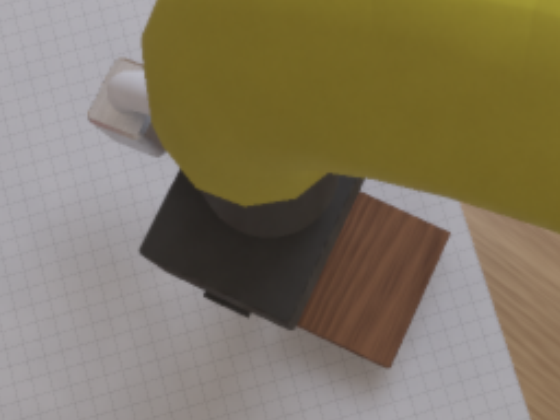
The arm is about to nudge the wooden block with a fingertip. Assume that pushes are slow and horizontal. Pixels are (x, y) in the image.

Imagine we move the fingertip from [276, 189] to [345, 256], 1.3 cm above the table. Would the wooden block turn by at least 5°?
No
